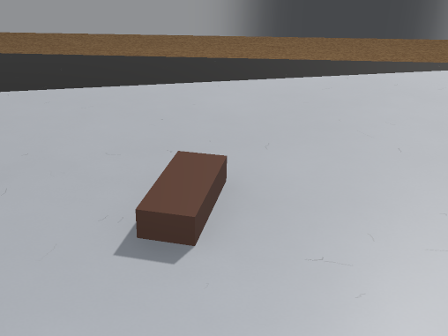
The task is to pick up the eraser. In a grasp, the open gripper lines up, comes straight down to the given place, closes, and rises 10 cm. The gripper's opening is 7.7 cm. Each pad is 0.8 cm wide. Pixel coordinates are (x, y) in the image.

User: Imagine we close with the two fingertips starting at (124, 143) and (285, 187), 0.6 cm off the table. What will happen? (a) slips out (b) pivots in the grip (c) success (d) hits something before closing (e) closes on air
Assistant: a
